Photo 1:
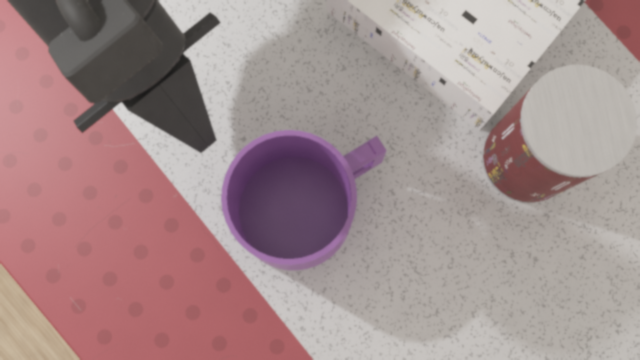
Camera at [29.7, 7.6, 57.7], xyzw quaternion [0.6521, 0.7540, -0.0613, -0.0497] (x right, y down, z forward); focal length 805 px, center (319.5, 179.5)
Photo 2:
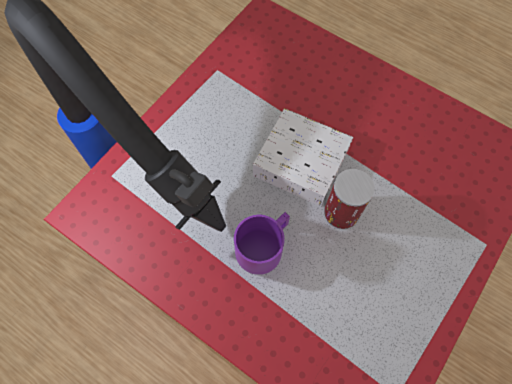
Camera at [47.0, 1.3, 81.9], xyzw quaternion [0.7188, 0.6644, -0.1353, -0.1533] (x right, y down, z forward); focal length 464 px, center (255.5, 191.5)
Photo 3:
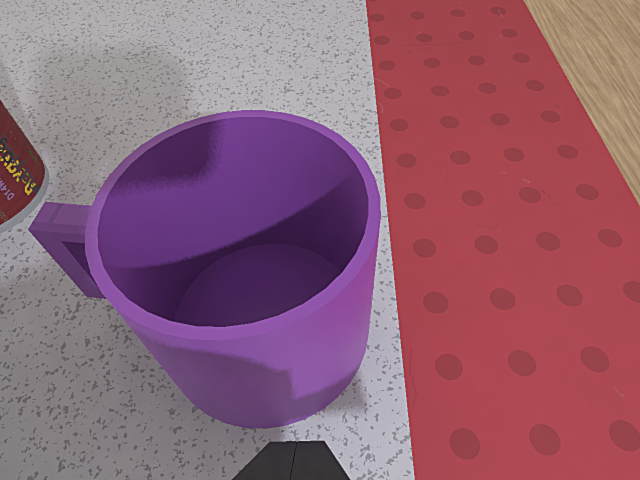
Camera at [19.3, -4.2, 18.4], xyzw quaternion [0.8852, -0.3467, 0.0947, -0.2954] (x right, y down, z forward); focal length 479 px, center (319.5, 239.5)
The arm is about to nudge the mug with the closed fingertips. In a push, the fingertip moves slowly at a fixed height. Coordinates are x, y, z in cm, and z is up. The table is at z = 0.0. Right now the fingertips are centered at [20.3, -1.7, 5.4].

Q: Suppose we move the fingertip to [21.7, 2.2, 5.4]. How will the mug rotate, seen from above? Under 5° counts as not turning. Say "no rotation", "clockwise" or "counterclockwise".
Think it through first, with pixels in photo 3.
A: The push goes from [298, 463] to [252, 324].
In photo 3, it goes mostly up.
The center of mass is at [241, 283]. Projected to the push's height, it's at [230, 249].
The push's line passes through the center of mass.
Pushing up, through the center of mass, slides it with almost no turn.
Answer: no rotation

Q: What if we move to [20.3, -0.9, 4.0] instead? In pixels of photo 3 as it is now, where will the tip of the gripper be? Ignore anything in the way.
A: [284, 452]

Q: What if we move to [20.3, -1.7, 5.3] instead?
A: [300, 462]

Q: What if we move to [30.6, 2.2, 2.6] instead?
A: [433, 221]

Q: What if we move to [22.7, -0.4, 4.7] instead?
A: [334, 374]

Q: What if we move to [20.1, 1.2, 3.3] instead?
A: [241, 407]

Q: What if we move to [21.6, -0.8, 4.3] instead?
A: [316, 413]
